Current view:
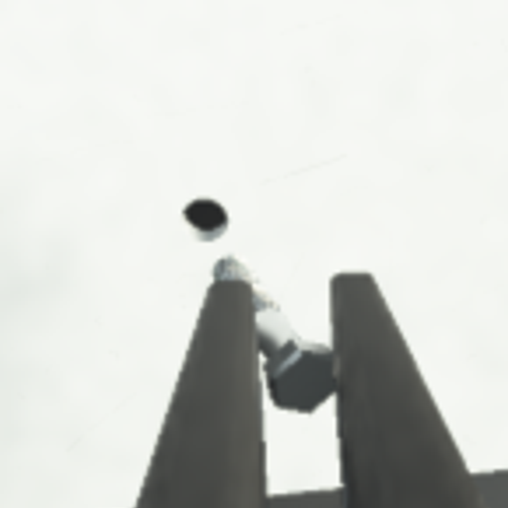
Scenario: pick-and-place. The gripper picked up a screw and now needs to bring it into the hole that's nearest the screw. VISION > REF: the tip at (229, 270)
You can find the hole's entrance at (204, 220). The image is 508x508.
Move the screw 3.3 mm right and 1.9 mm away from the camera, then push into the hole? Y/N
No. That move goes the wrong way. Tilt the screw's tail end 18° left and 3° away from the camera, pivoting on its tip. Move the screw 3.3 mm left and 1.9 mm away from the camera. Then slide it straight in.
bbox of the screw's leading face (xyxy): [211, 252, 247, 287]
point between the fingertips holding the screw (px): (293, 328)
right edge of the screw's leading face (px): (247, 269)
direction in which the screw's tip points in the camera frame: [-0.28, -0.45, 0.85]
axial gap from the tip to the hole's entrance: 16.4 mm
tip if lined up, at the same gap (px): (196, 283)
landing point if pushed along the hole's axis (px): (234, 207)
